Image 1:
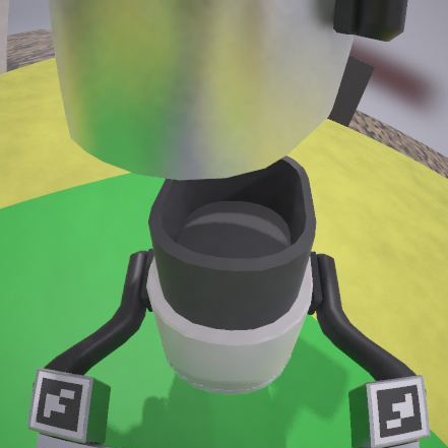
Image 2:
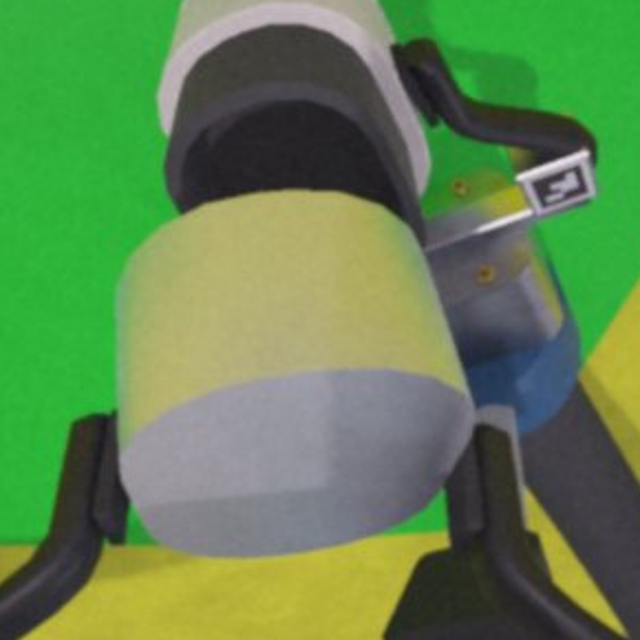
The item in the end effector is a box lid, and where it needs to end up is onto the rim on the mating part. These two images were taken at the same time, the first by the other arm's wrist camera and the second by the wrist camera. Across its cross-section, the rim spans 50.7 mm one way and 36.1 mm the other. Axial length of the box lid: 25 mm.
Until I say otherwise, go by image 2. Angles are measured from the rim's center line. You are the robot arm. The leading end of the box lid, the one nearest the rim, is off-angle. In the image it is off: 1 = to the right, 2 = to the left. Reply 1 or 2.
2
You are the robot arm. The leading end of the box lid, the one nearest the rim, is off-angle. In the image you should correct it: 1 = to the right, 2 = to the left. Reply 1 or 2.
1
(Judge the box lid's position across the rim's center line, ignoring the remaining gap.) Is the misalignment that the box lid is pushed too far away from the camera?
Yes
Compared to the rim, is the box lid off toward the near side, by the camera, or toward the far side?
Toward the far side, 3.4 mm.
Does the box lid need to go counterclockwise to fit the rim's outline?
Yes
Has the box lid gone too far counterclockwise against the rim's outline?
No
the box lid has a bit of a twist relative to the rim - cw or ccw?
cw
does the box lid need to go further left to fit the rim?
no
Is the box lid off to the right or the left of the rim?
It's off to the left.
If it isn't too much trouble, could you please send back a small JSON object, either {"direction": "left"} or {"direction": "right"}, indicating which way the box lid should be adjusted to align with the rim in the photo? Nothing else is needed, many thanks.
{"direction": "right"}
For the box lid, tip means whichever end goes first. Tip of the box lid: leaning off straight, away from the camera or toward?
Toward
